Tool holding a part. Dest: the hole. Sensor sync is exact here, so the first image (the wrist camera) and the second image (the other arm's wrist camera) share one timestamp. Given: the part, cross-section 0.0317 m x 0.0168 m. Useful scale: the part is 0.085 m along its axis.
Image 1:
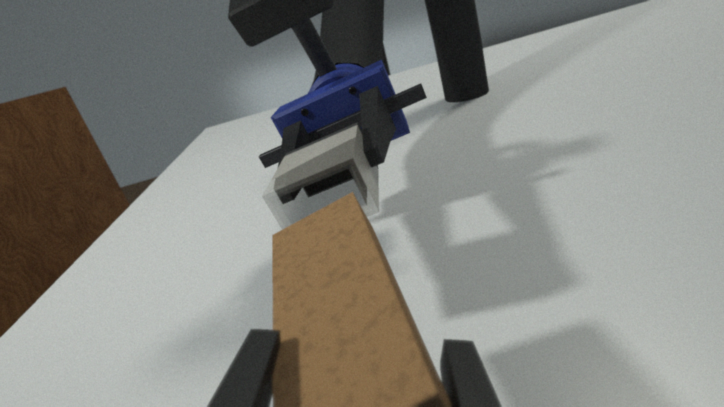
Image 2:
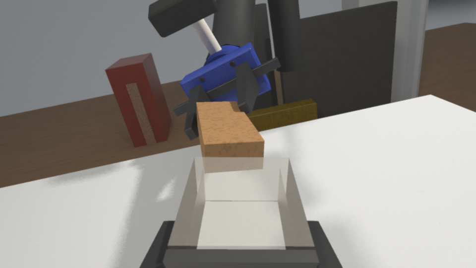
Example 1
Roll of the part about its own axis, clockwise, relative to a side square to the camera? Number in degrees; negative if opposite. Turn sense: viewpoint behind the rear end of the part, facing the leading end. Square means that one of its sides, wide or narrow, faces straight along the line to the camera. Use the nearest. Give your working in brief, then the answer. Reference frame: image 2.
Across its leading end, its midline runs from (204, 159) to (263, 155)
Square to the camera, that would run from (206, 168) to (262, 145)
So it's rolled about 20° counterclockwise
=> -20
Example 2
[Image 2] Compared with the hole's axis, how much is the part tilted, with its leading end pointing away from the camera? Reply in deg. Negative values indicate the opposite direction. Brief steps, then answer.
Leading end at (234, 157)
50 mm back along its center line: (222, 125)
If it were straight, that would be at (236, 119)
The difference has a component of 6.2 px away from the camera
At about 1.33 px/mm, that's 6.2 / 1.33 = 4.7 mm
Its rear end leans asin(4.7 / 50) = 5° that way, so its leading end points toward the camera
=> -5
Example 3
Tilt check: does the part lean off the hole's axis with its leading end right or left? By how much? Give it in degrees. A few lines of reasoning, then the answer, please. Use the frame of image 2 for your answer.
Leading end at (234, 157)
50 mm back along its center line: (222, 125)
If it were straight, that would be at (236, 119)
The difference has a component of 14.2 px left
At about 1.45 px/mm, that's 14.2 / 1.45 = 9.8 mm
Its rear end leans asin(9.8 / 50) = 11° that way, so its leading end points right
=> Right, 11°
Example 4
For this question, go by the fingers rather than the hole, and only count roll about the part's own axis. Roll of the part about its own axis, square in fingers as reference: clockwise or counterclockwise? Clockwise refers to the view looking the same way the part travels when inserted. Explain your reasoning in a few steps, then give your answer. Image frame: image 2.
Across its leading end, its midline runs from (204, 159) to (263, 155)
Square in the fingers, that would run from (208, 172) to (261, 142)
So it's rolled about 29° counterclockwise
=> Counterclockwise
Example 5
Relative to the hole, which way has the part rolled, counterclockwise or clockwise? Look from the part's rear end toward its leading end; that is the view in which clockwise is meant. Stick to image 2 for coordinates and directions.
Counterclockwise
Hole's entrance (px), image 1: (320, 204)
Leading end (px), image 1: (323, 230)
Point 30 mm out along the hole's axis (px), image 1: (310, 242)
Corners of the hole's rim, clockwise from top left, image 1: (274, 200), (347, 170), (366, 207), (295, 235)
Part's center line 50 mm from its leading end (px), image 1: (345, 327)
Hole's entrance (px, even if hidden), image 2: (241, 181)
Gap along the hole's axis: 22.9 mm
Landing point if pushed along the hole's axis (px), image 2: (233, 183)
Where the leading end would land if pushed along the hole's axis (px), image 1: (330, 202)
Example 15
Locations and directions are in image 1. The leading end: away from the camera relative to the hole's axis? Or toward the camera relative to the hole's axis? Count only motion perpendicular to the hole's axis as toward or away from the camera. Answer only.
Toward
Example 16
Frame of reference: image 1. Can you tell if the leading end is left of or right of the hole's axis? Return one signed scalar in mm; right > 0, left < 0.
3.5
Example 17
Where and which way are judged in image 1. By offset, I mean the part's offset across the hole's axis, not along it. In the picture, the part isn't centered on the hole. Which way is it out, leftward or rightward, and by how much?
Rightward, 3.5 mm
